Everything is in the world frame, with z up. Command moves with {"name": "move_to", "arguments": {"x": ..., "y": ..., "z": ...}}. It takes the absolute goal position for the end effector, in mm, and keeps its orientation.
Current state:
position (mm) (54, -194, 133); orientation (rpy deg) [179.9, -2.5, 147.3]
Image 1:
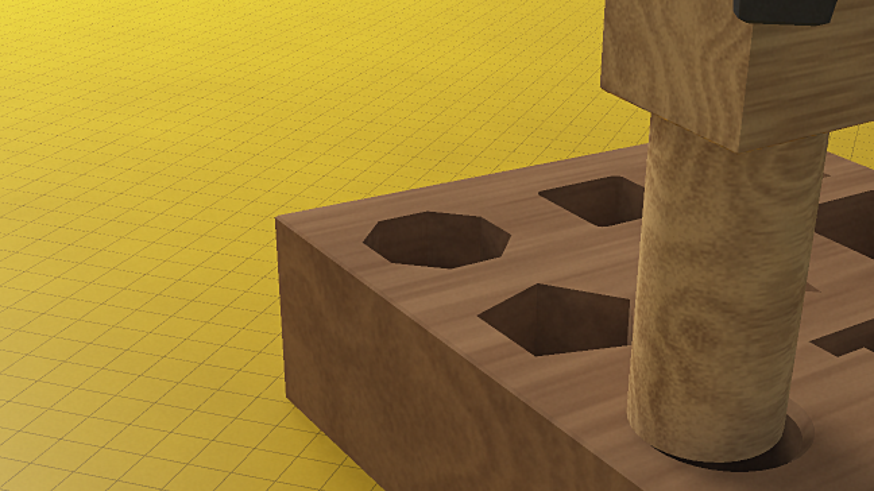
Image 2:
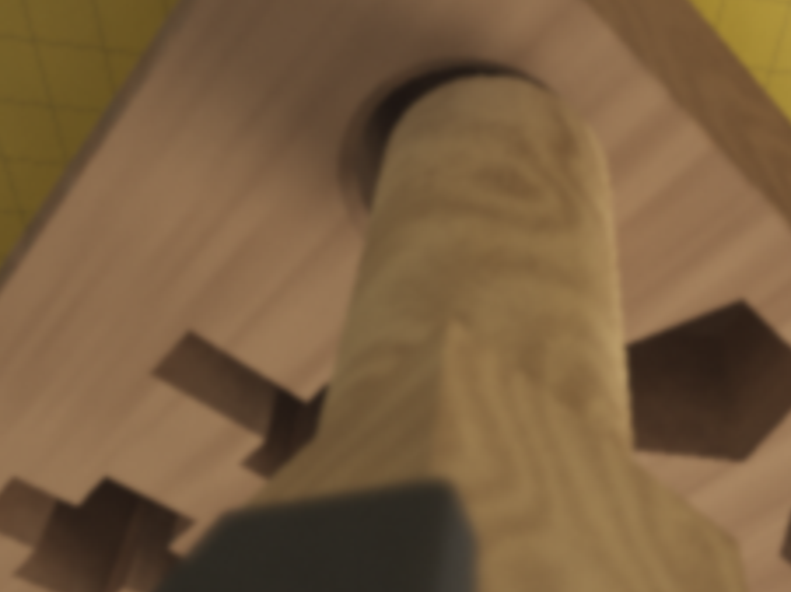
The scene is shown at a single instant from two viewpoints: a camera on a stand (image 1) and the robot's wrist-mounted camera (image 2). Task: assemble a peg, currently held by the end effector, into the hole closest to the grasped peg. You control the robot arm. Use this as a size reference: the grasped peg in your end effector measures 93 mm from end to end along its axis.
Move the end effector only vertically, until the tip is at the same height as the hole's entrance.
{"name": "move_to", "arguments": {"x": 54, "y": -194, "z": 132}}
